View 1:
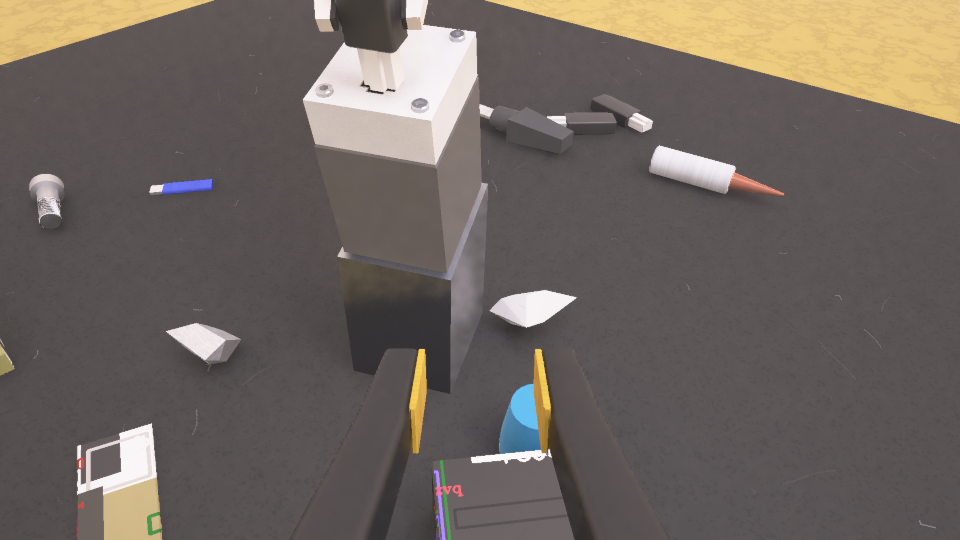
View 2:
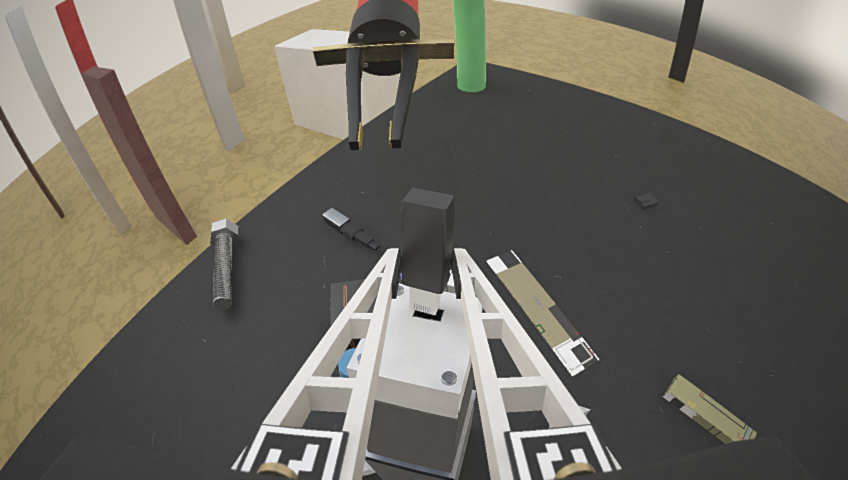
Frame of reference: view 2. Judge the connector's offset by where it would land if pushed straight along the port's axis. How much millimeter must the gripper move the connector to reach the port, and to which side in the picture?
1.7 mm to the right
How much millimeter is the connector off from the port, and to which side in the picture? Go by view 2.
1.7 mm to the left
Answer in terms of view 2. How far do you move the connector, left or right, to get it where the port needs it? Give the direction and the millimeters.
1.7 mm right
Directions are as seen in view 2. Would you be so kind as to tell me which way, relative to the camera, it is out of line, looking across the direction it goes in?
Away from the camera
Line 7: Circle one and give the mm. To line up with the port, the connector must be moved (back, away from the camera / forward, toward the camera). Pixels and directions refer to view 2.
Forward, toward the camera, 2.2 mm
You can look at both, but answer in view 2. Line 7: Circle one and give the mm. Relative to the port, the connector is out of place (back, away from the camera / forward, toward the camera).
Back, away from the camera, 2.2 mm
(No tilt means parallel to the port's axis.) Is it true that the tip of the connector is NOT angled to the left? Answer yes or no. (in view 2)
no
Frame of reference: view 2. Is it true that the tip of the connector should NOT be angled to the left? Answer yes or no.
yes
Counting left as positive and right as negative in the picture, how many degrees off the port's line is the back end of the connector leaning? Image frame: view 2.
-1.7°
